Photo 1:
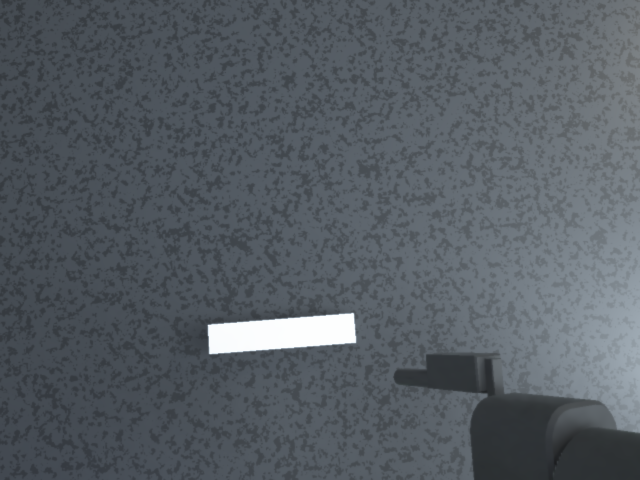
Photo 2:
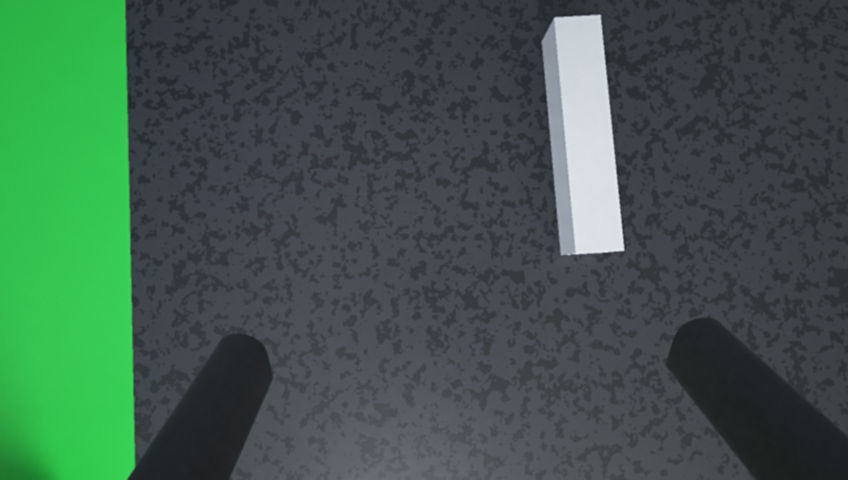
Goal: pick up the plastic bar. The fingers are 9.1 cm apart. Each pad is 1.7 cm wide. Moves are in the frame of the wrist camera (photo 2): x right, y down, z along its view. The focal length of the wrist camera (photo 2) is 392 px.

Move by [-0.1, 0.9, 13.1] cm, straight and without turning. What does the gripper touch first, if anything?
Nothing

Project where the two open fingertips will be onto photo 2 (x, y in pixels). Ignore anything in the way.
[360, 304] and [521, 299]

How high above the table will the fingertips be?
0.9 cm
